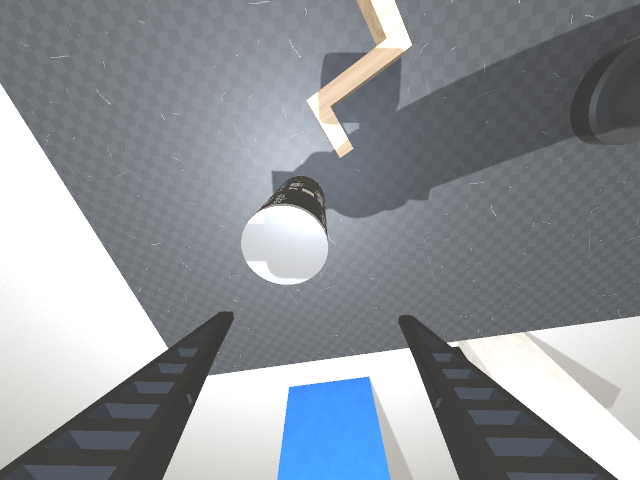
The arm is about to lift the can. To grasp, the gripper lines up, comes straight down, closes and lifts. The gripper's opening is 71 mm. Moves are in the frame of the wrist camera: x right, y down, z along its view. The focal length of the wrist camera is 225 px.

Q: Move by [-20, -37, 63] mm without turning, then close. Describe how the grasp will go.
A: It's held firmly, and lifts cleanly.
